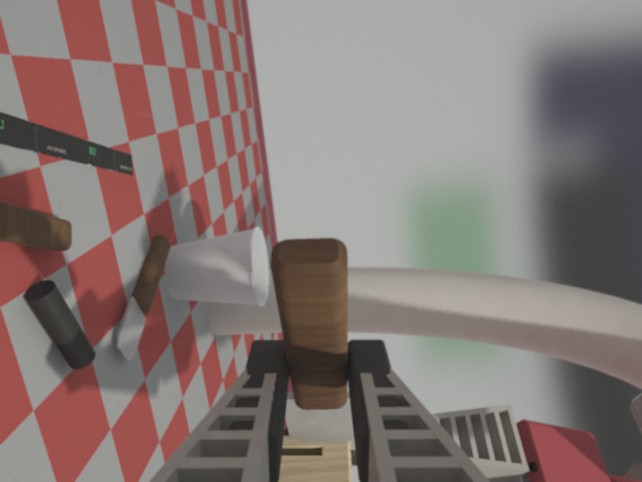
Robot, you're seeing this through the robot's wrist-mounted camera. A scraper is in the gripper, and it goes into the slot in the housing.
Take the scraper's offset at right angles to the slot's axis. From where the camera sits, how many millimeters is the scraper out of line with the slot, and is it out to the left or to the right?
14 mm, to the right
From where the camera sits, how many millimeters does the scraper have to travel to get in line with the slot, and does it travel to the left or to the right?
14 mm, to the left
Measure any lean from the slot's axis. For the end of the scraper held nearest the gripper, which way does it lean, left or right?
left
